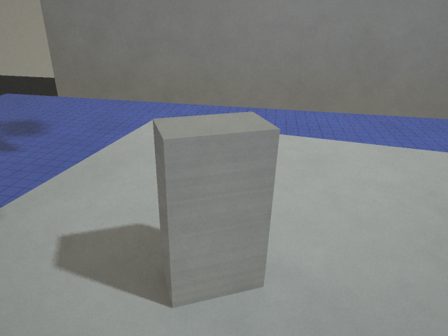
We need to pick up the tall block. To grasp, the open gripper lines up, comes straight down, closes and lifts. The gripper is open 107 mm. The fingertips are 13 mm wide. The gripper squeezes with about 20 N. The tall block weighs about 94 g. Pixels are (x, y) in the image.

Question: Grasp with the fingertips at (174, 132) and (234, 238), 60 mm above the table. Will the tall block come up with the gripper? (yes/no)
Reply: yes
